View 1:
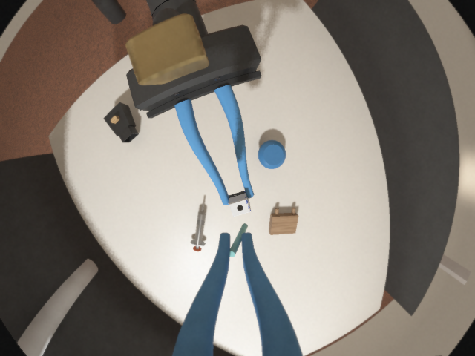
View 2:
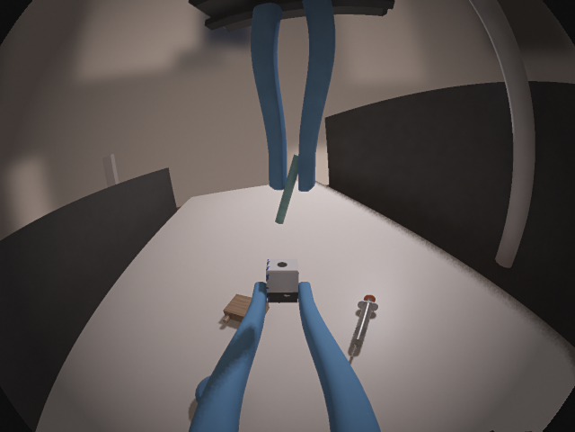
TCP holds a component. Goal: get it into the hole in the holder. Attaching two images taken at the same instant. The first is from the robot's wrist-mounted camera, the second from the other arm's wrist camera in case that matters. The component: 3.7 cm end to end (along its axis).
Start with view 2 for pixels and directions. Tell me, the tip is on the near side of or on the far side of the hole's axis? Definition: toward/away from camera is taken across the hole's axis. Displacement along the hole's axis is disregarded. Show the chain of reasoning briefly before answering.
View 2: tip at (279, 222), hole at (282, 264)
View 1: tip at (245, 225), hole at (240, 207)
Let g be the gap along the axis, d the offset away from view 2's camera, and s the offset to the right in view 2
s ≈ -1.5 mm
In view 2 it looks 22.7 mm out along the axis: 0.86 g + 0.51 d = 22.7
In view 1 it looks 14.7 mm out along the axis: 0.43 g + 0.87 d + 0.23 s = 14.7
Solving: g = 22.8 mm, d = 6.0 mm
Answer: far side
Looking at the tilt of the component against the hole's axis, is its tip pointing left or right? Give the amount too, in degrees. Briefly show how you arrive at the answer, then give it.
Tip at (279, 222)
30 mm back along its center line: (294, 168)
If it were straight, that would be at (279, 165)
The difference has a component of 15.6 px right
At about 2.0 px/mm, that's 15.6 / 2.0 = 7.8 mm
Its back end leans asin(7.8 / 30) = 15° that way, so its tip points left
Answer: 15° left
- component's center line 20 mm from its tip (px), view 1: (238, 239)
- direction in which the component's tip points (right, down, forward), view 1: [0.26, -0.24, 0.93]
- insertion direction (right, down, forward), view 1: [-0.01, -0.26, 0.97]
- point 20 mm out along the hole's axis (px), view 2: (282, 230)
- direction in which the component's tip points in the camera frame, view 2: [-0.27, 0.89, 0.37]
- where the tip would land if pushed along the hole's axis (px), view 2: (279, 259)
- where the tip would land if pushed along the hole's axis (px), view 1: (243, 213)
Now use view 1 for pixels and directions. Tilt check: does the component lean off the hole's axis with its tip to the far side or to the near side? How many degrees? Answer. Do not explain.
2° to the far side
